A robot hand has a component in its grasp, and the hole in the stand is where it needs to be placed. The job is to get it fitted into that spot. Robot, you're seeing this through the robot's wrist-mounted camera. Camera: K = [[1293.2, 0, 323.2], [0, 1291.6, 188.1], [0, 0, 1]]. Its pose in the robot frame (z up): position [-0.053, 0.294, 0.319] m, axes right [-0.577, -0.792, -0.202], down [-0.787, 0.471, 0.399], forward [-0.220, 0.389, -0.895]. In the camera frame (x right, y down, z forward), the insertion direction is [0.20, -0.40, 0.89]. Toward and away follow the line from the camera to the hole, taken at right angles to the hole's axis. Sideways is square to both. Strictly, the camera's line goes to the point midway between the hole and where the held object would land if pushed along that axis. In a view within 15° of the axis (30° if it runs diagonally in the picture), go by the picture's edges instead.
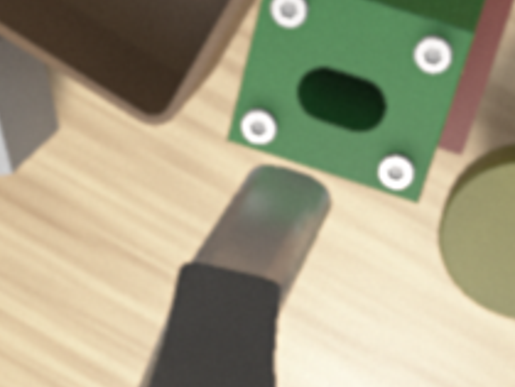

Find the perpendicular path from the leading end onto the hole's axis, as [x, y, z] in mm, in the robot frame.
[1.7, -3.5, 0.0]

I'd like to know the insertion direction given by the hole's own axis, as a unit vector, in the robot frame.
[0.00, 0.00, -1.00]

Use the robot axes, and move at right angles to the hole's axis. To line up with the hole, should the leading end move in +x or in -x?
+x

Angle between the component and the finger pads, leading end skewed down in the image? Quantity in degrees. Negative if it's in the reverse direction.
0

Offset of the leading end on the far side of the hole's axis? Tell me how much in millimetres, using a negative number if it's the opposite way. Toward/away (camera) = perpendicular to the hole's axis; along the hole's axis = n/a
3.9

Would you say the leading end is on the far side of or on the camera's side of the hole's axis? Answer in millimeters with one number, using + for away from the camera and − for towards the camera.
3.9

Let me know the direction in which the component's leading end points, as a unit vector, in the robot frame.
[0.00, 0.00, -1.00]

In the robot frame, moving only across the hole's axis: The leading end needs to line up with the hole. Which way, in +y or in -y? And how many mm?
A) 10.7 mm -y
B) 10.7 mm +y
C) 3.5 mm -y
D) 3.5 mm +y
C

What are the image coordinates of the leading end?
[293, 183]

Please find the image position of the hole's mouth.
[341, 99]

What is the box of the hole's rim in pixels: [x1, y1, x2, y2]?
[296, 66, 387, 132]

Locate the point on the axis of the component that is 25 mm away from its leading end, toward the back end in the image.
[254, 254]

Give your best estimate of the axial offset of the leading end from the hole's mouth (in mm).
29.8 mm

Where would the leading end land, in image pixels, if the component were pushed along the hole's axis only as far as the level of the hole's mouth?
[331, 117]
